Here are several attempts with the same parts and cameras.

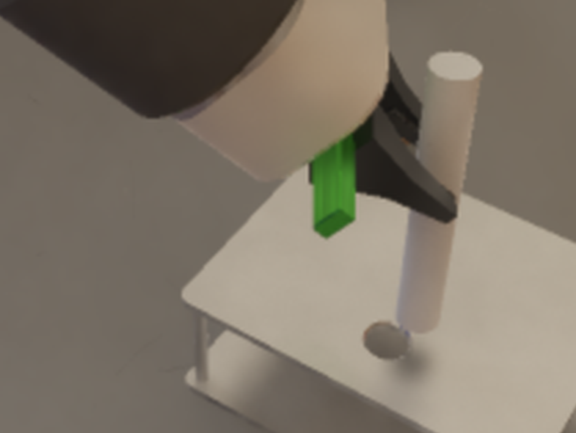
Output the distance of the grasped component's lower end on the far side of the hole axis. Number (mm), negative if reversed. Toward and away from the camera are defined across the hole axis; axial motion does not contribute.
2

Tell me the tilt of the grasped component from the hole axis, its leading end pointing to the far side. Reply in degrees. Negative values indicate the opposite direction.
-6

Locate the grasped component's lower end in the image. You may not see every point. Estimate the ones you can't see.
(417, 317)

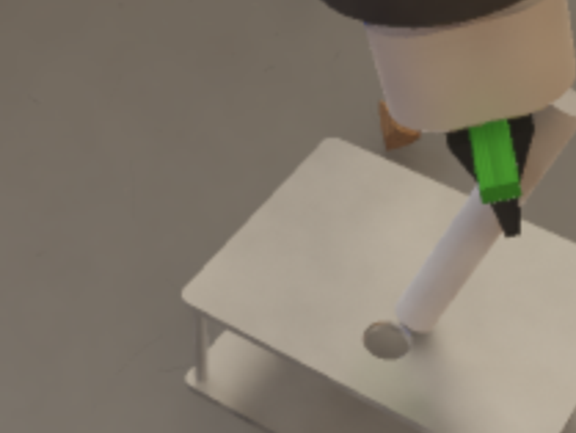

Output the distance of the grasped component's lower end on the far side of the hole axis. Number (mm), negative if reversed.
8

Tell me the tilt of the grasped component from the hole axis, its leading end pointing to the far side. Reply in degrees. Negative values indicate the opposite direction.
-8

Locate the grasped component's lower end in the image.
(414, 315)

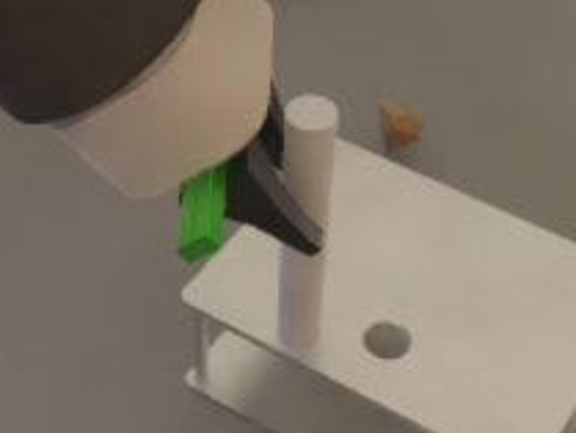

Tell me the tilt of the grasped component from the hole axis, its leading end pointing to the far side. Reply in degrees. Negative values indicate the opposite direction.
0

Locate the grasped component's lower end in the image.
(298, 332)

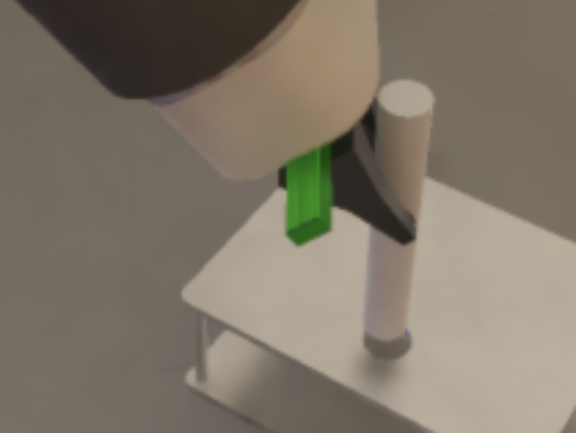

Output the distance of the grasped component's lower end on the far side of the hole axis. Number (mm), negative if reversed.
-2

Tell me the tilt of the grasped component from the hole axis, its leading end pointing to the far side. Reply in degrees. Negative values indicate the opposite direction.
1

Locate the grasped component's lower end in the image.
(384, 322)

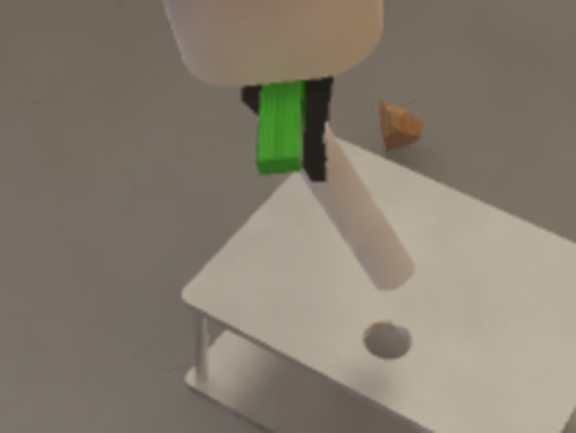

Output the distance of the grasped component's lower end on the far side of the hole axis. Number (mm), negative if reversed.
3

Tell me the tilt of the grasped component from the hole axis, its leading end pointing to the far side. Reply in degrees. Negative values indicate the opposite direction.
-3

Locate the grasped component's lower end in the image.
(394, 274)
